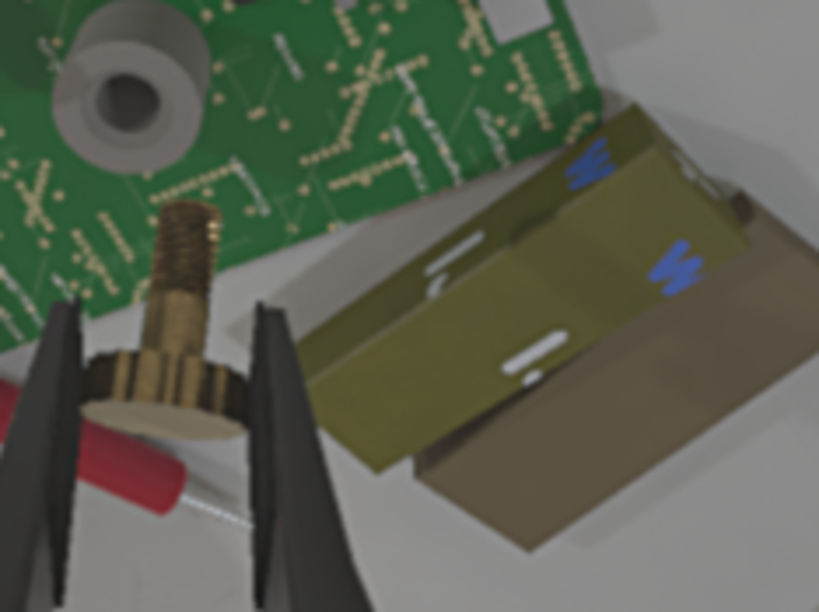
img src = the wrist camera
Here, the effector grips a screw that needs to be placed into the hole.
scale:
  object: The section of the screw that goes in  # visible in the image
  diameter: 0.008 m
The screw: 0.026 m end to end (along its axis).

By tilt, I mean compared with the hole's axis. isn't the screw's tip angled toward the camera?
yes
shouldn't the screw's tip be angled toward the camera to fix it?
no
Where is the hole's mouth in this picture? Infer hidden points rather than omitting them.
(126, 109)
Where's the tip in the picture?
(191, 210)
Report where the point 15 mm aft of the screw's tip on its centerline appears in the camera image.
(174, 328)
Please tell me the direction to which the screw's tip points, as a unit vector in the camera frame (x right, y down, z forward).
[0.12, -0.90, 0.42]
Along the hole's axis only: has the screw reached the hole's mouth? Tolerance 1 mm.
No
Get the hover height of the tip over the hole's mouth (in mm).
23
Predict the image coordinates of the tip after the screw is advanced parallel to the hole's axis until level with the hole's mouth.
(208, 120)
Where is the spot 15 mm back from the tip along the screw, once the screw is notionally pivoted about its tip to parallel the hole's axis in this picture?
(176, 283)
